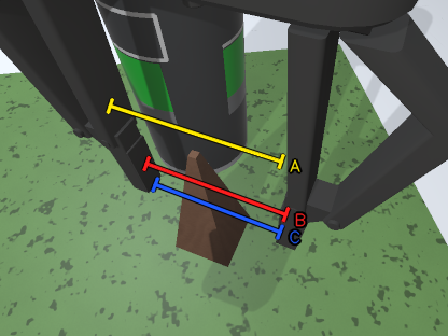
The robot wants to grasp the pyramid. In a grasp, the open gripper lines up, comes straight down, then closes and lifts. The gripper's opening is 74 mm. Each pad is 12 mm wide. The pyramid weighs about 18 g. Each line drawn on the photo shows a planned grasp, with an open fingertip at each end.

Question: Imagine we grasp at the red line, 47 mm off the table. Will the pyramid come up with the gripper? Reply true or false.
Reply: true
